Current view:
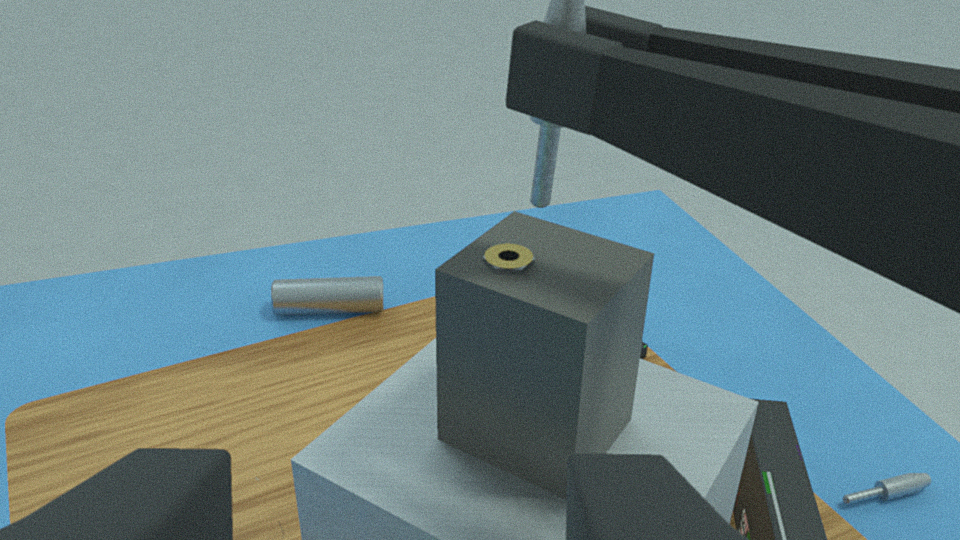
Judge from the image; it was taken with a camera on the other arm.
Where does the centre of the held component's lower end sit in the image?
(539, 204)
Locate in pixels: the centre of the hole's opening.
(508, 255)
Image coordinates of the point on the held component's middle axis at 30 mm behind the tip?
(560, 56)
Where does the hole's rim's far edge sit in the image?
(509, 250)
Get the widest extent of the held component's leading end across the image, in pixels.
14 px
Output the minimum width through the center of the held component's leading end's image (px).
6 px
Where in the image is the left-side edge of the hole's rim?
(498, 255)
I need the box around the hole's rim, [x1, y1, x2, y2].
[498, 250, 519, 261]
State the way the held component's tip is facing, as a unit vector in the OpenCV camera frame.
[-0.08, 0.84, 0.53]
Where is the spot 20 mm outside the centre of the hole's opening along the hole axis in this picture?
(512, 167)
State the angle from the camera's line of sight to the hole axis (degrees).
59.8°
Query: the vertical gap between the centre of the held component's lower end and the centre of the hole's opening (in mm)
13.5 mm
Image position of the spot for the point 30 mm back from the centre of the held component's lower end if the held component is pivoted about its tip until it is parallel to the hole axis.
(548, 55)
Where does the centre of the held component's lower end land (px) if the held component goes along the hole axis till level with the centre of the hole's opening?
(536, 263)
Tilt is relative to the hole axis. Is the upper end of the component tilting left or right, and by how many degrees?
Right, 4.1 degrees
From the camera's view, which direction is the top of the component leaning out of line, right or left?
Right
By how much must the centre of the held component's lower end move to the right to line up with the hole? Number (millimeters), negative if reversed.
-5.8
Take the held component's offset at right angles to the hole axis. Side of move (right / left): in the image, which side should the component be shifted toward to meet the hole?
Left
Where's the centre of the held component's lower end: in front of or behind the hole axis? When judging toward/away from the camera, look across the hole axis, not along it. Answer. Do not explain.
in front
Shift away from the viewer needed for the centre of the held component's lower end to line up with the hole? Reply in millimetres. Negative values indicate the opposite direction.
+2.7
